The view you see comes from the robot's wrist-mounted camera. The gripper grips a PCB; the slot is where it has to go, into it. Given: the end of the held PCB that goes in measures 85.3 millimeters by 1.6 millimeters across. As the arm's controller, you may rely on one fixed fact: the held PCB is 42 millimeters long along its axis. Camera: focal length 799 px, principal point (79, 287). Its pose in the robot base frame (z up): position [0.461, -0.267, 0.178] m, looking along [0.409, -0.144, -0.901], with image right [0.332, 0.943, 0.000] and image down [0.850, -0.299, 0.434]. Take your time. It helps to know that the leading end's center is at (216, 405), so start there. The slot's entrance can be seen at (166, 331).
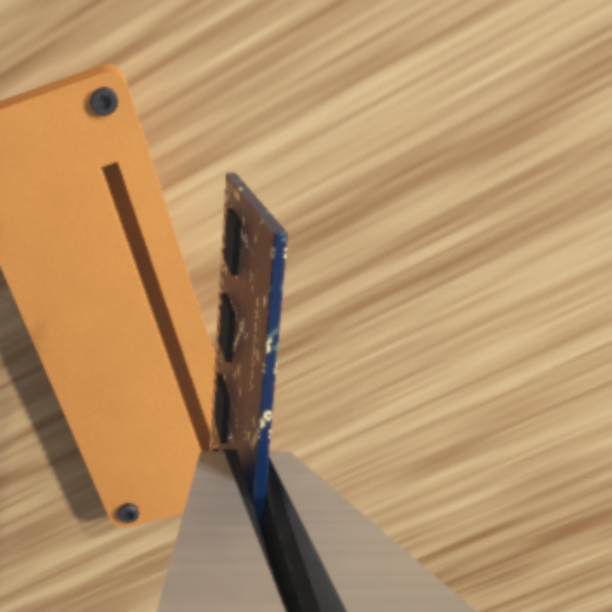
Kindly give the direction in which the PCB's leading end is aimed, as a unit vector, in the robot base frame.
[0.14, -0.01, -0.99]
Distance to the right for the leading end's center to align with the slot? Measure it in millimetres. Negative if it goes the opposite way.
-6.6
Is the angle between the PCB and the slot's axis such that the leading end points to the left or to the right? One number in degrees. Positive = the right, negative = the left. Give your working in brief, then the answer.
Leading end at (216, 405)
10 mm back along its center line: (223, 431)
If it were straight, that would be at (225, 438)
The difference has a component of 0.2 px to the left
At about 5.91 px/mm, that's 0.2 / 5.91 = 0.0 mm
Its tail end leans asin(0.0 / 10) = 0° that way
Answer: 0
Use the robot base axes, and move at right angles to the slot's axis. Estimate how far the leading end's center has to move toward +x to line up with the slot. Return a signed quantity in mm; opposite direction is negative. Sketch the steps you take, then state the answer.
Move to the right ≈ -6.6 mm, along [0.08, 1.00, 0.00]
Move away from the viewer ≈ 8.9 mm, along [1.00, -0.08, 0.00]
x: -6.6 × 0.08 + 8.9 × 1.0 = 8.4 mm
Answer: +8.4
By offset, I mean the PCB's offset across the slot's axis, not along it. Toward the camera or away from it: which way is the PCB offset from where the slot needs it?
Toward
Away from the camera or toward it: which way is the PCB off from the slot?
toward
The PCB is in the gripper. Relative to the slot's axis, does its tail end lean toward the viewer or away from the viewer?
Toward
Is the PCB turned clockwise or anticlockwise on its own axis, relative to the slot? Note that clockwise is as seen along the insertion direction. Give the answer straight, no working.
Clockwise
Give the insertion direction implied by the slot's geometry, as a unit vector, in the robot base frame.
[0.00, 0.00, -1.00]
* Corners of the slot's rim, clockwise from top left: (100, 168), (116, 162), (221, 467), (207, 471)
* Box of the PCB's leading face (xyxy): [201, 184, 234, 591]
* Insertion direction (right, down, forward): [0.00, -0.43, 0.90]
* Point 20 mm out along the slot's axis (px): (175, 375)
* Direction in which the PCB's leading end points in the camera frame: [0.04, -0.31, 0.95]
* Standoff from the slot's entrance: 46.6 mm
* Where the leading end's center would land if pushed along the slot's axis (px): (185, 292)
